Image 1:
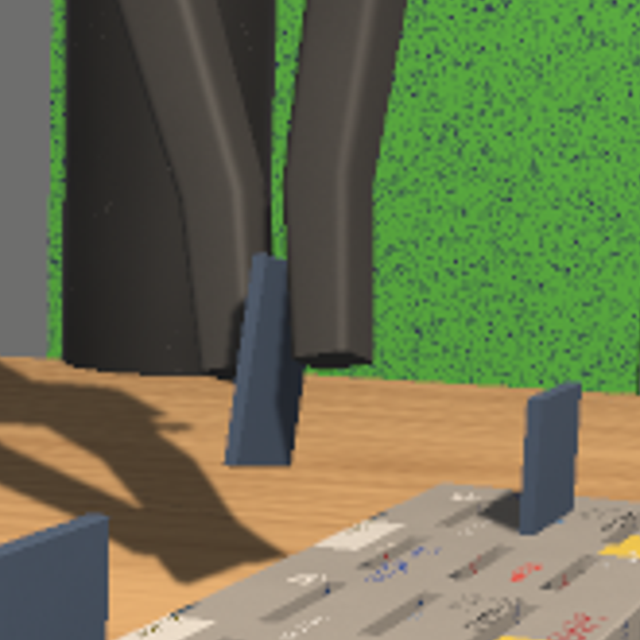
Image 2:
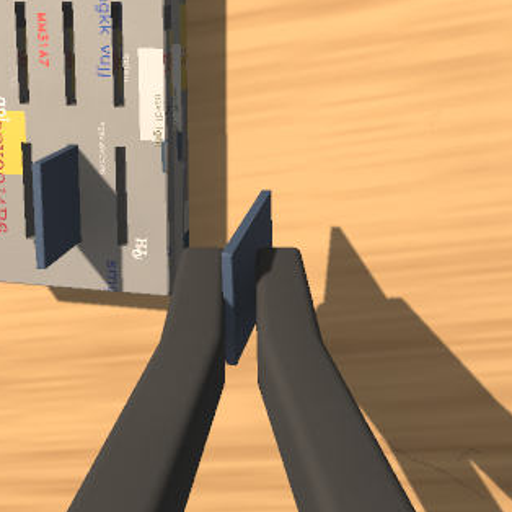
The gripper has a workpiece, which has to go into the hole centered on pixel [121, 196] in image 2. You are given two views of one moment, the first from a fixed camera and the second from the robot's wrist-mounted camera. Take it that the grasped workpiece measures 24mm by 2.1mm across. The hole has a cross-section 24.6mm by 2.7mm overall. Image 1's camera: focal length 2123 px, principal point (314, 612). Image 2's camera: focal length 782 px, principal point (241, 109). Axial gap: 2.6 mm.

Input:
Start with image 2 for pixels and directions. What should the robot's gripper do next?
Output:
Swing the workpiece's tail end 3.6° right and 7.5° up in the image, pivoting on its leading end. Shift the workpiece 36.1 mm left and 7.0 mm up in the image. Then guide it straight in.
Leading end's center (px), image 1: (258, 466)
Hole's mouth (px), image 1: (467, 512)
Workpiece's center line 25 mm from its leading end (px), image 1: (281, 306)
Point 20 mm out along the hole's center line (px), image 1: (474, 377)
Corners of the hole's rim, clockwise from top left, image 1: (433, 525), (481, 499), (498, 501), (451, 527)
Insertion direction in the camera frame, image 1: [-0.04, 0.97, 0.22]
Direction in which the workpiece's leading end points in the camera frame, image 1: [-0.14, 0.98, 0.12]
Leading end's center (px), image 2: (268, 238)
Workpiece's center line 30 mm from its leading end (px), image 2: (231, 305)
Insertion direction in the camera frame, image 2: [0.21, -0.16, 0.97]
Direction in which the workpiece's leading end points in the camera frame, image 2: [0.27, -0.28, 0.92]
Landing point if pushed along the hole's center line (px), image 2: (270, 234)
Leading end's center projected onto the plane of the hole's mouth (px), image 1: (257, 482)
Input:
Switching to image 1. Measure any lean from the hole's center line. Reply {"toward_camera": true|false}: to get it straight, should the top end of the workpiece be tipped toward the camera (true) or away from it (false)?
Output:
{"toward_camera": true}
